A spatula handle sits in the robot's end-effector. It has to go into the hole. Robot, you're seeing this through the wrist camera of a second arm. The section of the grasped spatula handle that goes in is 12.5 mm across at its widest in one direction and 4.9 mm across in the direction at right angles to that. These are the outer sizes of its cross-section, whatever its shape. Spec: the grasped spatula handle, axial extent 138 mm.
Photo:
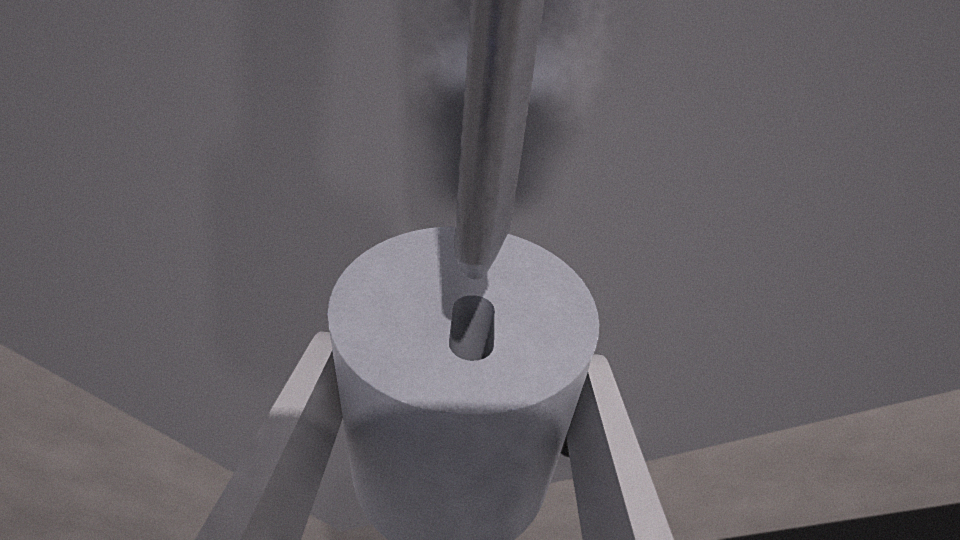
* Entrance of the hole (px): (472, 325)
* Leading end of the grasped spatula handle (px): (480, 263)
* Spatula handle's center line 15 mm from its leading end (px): (492, 159)
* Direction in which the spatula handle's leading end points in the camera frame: [-0.09, 0.80, 0.59]
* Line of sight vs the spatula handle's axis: 54 degrees
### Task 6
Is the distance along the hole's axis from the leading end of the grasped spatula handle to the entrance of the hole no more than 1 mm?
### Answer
No
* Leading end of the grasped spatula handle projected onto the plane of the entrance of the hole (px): (472, 341)
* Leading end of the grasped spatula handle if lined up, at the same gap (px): (480, 248)
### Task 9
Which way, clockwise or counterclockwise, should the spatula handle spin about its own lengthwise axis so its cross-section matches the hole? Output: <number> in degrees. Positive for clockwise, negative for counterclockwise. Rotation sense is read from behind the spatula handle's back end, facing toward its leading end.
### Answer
-18
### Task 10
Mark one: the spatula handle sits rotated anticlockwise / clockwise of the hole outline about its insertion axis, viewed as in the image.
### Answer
clockwise
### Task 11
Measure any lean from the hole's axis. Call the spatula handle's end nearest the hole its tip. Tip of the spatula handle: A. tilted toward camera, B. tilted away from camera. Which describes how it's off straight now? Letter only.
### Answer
A
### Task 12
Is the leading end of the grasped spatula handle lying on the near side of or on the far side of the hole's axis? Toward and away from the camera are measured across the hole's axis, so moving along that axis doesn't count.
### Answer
Near side
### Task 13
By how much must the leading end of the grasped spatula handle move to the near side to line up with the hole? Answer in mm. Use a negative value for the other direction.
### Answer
-3
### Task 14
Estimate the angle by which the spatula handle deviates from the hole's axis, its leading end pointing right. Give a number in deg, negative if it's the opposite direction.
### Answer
0
